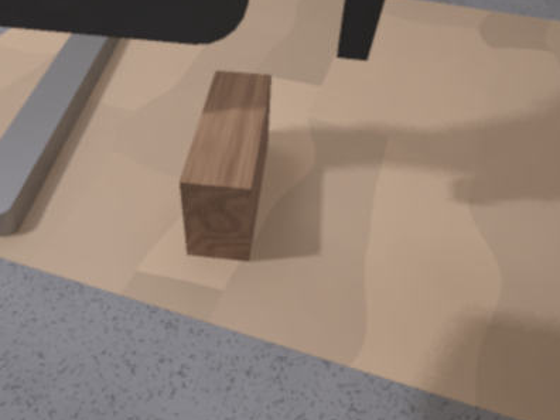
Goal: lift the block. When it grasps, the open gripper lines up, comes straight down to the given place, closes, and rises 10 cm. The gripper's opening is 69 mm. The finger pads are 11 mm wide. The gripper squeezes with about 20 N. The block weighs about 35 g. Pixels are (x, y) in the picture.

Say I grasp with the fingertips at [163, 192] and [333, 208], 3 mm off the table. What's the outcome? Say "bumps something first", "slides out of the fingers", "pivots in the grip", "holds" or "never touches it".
holds
